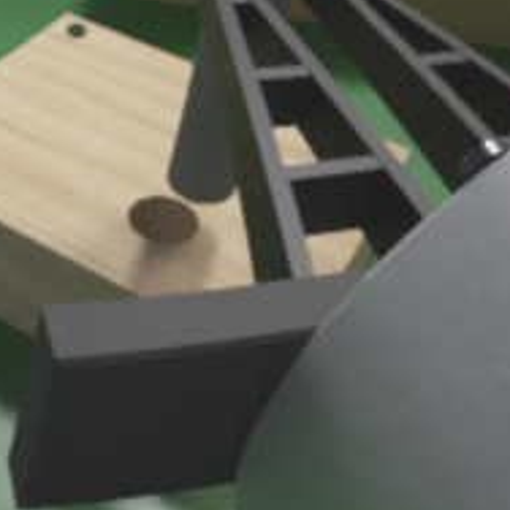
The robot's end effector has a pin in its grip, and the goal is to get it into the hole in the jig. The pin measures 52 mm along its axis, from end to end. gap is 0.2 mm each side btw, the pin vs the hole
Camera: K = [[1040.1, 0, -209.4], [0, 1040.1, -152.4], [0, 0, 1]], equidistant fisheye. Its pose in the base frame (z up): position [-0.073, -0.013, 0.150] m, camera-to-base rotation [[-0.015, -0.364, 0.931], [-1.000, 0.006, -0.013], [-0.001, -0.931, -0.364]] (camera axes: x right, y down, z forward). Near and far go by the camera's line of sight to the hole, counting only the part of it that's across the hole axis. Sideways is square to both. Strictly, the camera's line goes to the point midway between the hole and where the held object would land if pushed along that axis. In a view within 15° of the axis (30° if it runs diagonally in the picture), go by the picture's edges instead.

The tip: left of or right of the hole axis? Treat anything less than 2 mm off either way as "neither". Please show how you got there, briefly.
Tip at (200,183), hole at (163,219)
Gap along the axis ≈ 6.9 mm
Pushed straight in, it lands at (191,216)
Its miss has a component of 26.1 px right
Scale that way ≈ 6.12 px/mm
Offset = 26.1 / 6.12 = 4.3 mm
So: right
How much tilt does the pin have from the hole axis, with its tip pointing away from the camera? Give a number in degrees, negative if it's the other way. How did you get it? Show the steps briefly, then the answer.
If it were straight, the pin would be seen about 53° from end-on
It's seen about 51° from end-on
Its back end leans 53 - 51 = 2° toward the camera, so its tip points away from the camera
So: 2
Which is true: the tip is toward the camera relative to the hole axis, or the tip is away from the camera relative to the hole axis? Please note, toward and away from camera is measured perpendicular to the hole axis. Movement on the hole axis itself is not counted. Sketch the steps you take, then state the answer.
Tip at (200,183), hole at (163,219)
Gap along the axis ≈ 6.9 mm
Pushed straight in, it lands at (191,216)
Its miss has a component of 9.4 px away from the camera
Scale that way ≈ 3.97 px/mm
Offset = 9.4 / 3.97 = 2.4 mm
So: away
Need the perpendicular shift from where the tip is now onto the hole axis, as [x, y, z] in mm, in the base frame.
[-0.1, 4.9, 0.0]
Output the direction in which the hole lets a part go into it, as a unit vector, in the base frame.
[0.00, 0.00, -1.00]
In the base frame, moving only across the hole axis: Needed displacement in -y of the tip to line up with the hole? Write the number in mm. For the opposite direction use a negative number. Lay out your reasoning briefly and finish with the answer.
Move right ≈ -4.3 mm, along [-0.47, -0.88, 0.00]
Move away from the camera ≈ -2.4 mm, along [0.88, -0.47, 0.00]
y: -4.3 × -0.88 + -2.4 × -0.47 = 4.9 mm
So: -4.9
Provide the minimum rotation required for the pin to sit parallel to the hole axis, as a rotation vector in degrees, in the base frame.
[0, 2, 0]
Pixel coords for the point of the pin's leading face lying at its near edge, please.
(195,203)
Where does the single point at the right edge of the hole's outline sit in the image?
(199,227)
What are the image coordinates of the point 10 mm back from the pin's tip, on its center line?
(214,133)
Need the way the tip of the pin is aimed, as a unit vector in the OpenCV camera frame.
[0.00, 0.92, 0.40]
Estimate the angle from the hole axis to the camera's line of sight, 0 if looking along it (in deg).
50°
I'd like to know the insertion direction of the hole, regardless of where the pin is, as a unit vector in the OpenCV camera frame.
[0.00, 0.93, 0.36]
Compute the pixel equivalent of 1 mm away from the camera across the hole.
4.0
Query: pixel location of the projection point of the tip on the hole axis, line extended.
(172,186)
